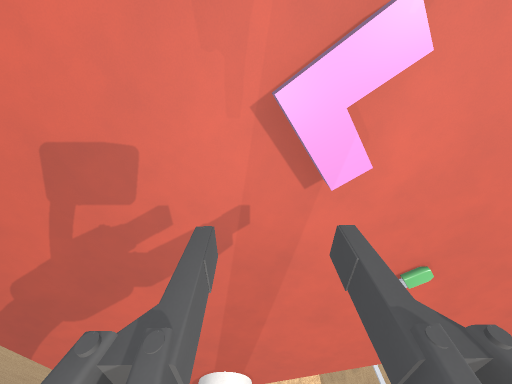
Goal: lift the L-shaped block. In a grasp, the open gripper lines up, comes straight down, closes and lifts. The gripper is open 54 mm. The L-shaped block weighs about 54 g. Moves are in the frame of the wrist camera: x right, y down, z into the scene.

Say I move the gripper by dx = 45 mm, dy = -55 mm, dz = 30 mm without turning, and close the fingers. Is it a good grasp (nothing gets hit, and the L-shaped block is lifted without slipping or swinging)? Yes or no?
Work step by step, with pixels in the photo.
Open fingertips: [300, 139] and [387, 139]
Their height above the table: 12 mm
Way in: a finger hits the L-shaped block at [302, 141].
Answer: No

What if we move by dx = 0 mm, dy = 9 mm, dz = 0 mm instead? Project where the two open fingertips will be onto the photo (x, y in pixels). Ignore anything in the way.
[216, 261] and [332, 260]

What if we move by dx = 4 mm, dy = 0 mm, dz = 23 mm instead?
[230, 231] and [323, 230]
